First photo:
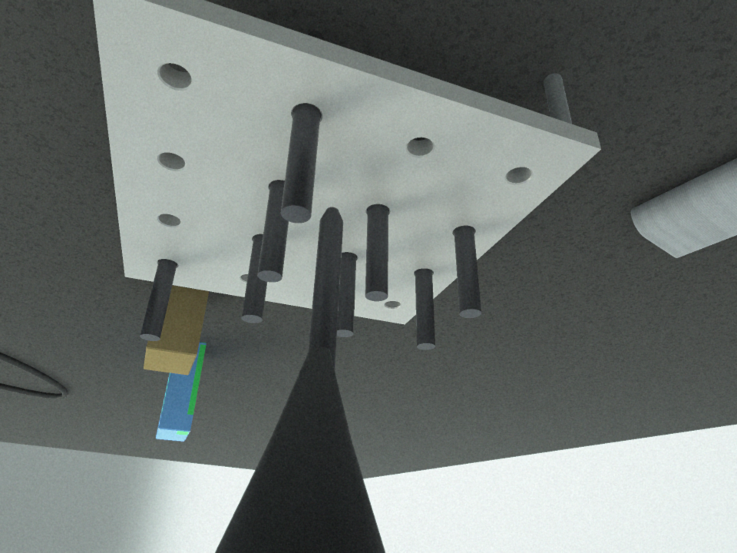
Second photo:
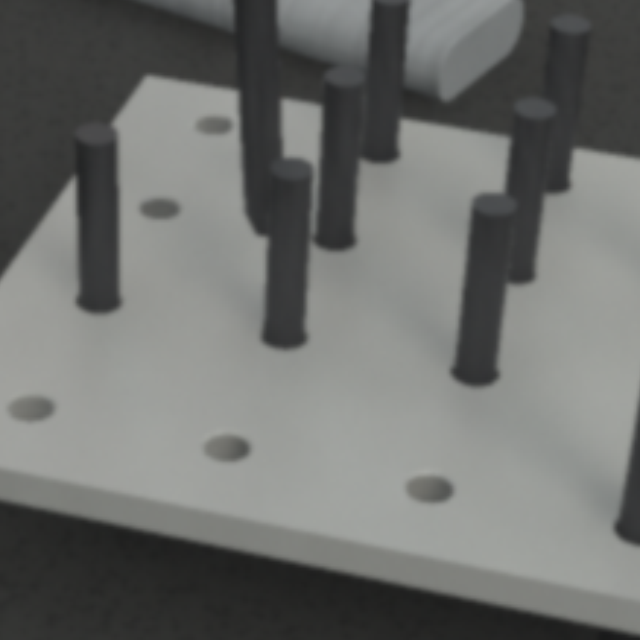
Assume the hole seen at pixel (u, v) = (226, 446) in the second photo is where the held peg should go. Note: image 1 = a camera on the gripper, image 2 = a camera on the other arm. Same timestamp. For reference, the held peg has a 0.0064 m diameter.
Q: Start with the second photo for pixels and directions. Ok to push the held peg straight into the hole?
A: No. Tilt the held peg's rear end 4° to the right, pivoting on its leading end. Shift the held peg 4.6 mm to the left and 43.8 mm nearer to the camera. Then push it straight in.
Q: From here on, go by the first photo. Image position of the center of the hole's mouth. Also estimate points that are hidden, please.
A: (171, 162)
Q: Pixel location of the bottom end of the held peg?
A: (332, 211)
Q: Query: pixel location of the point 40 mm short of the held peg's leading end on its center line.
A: (322, 344)
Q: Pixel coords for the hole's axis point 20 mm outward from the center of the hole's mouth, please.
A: (155, 223)
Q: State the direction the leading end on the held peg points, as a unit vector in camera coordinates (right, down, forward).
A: [0.02, -0.85, 0.53]
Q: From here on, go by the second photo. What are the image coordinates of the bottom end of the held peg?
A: (265, 231)
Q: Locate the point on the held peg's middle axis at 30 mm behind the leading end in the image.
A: (257, 52)
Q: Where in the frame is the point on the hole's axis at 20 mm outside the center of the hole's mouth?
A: (230, 328)
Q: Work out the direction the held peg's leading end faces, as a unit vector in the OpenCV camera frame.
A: [0.04, 0.75, 0.66]
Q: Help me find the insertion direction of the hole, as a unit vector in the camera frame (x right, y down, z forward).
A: [-0.03, 0.76, 0.65]
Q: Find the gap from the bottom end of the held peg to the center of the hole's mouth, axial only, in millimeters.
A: 9.2 mm
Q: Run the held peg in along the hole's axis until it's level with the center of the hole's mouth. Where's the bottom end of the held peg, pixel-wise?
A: (263, 281)
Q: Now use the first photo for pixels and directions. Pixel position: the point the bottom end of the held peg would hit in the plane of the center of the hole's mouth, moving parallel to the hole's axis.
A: (334, 184)
